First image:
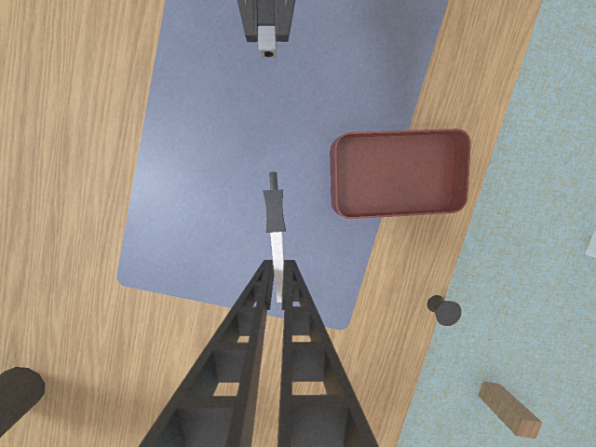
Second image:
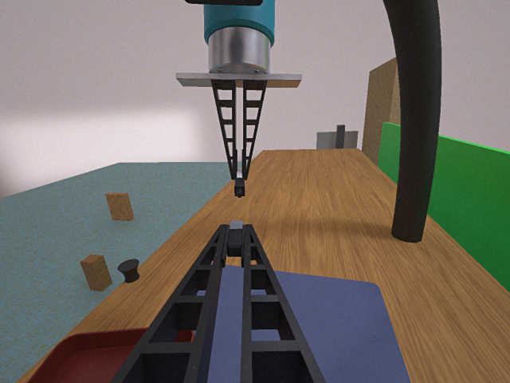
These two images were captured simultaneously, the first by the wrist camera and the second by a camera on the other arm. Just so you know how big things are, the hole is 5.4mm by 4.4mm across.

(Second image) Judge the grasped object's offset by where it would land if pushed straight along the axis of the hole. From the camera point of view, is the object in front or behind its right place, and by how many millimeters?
Behind, 2.7 mm
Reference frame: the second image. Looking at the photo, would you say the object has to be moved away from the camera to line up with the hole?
No
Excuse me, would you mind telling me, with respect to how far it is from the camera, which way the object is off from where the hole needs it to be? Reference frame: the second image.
Too far from the camera
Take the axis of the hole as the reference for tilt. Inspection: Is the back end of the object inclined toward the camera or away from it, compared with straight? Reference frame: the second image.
The back end is inclined 2.0° toward the camera.
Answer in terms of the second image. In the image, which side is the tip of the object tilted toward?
Right
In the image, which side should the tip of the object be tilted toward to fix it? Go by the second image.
Left
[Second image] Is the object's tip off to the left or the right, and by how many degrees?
The right, 2.8°
